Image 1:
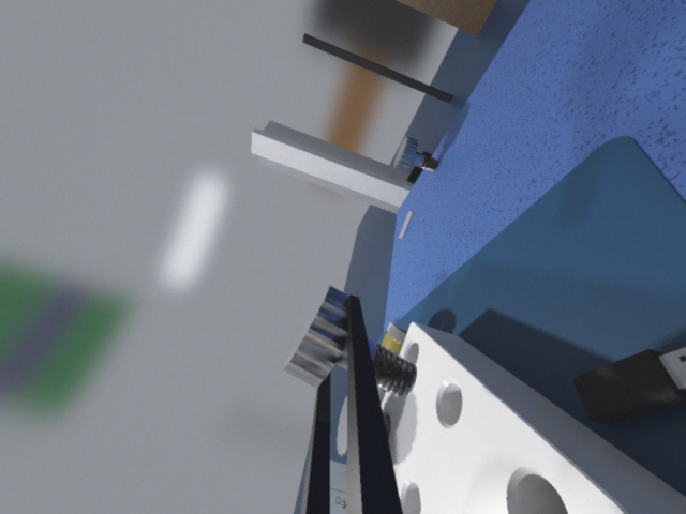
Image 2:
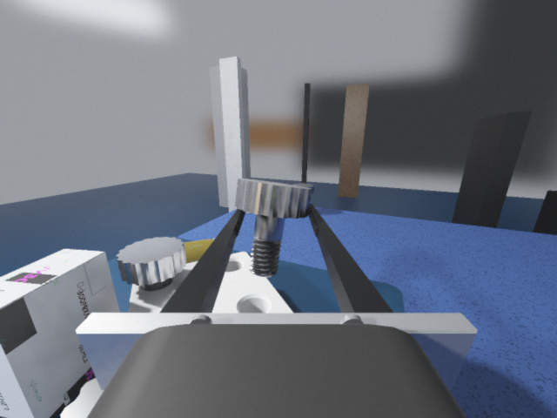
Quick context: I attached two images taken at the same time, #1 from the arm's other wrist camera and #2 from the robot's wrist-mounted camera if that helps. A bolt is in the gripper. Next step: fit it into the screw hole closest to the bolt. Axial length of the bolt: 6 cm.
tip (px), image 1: [407, 381]
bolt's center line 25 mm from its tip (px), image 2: [267, 236]
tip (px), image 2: [263, 271]
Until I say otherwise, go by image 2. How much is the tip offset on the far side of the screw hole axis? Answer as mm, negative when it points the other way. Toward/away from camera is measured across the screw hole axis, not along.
-0.7
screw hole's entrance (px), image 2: [254, 305]
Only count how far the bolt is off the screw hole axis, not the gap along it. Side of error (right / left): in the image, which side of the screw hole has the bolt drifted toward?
Right
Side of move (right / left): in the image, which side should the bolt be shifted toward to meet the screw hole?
Left
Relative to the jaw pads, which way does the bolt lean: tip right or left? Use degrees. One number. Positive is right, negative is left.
-8
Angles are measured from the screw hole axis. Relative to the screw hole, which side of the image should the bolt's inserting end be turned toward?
Right
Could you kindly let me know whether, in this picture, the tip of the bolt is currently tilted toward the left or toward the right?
The tip is tilted toward the left.
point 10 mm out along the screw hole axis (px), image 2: [253, 293]
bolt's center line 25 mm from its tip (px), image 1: [366, 358]
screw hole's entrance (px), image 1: [448, 402]
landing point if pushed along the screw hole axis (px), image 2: [263, 305]
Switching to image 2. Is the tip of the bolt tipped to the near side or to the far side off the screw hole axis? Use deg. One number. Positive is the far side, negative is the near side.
-8
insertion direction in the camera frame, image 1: [0.94, 0.32, 0.10]
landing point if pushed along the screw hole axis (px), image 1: [454, 395]
